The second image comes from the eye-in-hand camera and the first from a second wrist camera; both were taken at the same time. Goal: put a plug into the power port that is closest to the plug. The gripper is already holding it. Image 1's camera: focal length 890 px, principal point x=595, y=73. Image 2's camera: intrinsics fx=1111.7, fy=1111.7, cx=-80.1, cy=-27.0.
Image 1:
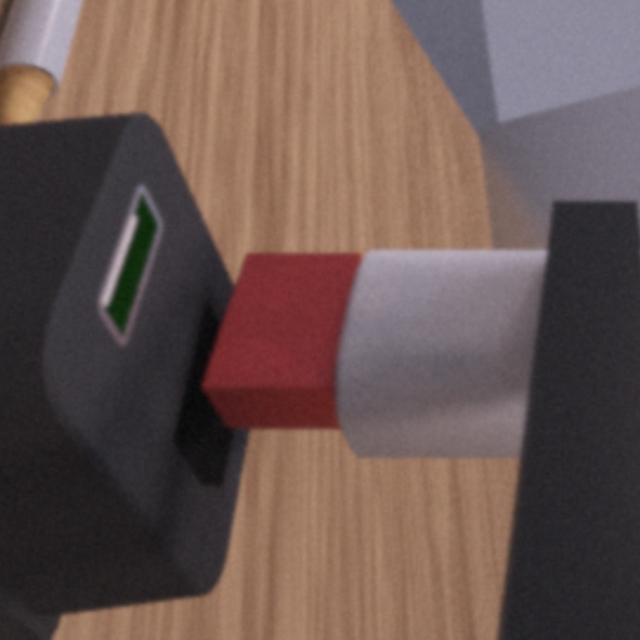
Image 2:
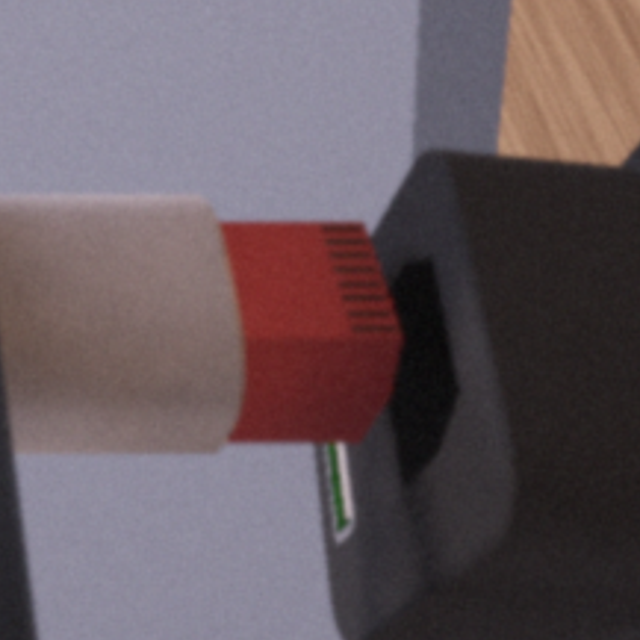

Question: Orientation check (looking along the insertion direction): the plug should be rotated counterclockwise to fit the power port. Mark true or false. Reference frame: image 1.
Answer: False
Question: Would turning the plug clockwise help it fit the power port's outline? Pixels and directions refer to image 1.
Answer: Yes.
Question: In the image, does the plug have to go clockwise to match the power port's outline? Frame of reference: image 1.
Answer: Yes.
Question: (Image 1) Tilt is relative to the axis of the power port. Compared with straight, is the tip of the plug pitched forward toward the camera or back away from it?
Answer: The tip is pitched back away from the camera.
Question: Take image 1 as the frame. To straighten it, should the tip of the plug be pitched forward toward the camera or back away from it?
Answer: The tip should be pitched forward toward the camera.
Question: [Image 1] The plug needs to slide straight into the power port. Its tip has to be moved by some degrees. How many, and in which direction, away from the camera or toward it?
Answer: 3 degrees, toward the camera.
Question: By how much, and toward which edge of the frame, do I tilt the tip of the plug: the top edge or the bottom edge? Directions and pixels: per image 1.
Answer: 6° toward the bottom edge
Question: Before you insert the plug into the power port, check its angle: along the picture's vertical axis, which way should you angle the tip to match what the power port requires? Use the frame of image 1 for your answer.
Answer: Down
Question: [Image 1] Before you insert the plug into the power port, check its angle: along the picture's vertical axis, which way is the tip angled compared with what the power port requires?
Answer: Up
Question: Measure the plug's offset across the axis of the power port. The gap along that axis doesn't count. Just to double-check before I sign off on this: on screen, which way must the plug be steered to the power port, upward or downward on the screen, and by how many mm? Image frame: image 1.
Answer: Downward, 5.0 mm
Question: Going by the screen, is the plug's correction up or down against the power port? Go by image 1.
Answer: The correction is down on the screen.
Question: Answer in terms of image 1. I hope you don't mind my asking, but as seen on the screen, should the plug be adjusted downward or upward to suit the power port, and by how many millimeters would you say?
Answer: Downward, 5.0 mm
